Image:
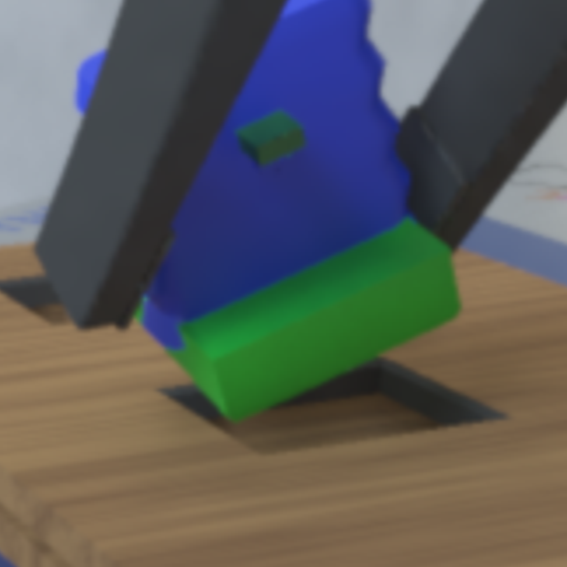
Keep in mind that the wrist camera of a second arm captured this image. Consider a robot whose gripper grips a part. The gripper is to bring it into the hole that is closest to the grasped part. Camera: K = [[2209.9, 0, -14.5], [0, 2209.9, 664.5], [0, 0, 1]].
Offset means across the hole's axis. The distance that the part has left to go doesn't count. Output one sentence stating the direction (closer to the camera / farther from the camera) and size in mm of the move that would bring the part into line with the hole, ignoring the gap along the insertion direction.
Move it 4.0 mm farther from the camera.
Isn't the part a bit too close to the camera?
Yes
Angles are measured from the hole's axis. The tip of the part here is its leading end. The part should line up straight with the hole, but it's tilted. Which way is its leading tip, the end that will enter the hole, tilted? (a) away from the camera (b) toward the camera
a
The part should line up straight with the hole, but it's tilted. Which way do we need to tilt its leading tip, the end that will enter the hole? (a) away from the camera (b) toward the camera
b
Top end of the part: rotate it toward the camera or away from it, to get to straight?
Away
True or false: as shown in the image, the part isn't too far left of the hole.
False
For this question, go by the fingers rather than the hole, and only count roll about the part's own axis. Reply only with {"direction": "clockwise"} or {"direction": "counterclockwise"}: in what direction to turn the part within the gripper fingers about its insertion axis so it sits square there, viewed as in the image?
{"direction": "counterclockwise"}
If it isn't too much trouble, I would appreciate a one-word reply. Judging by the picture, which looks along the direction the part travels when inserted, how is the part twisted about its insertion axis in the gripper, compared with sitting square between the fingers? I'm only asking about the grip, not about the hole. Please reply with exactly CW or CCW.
CW
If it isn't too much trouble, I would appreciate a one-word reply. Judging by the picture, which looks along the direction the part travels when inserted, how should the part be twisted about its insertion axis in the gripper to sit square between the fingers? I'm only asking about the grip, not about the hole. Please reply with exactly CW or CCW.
CCW
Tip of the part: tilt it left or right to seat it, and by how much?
Left by 12°
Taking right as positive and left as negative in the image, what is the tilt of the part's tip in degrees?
12°
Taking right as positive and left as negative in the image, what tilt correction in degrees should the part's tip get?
-12°
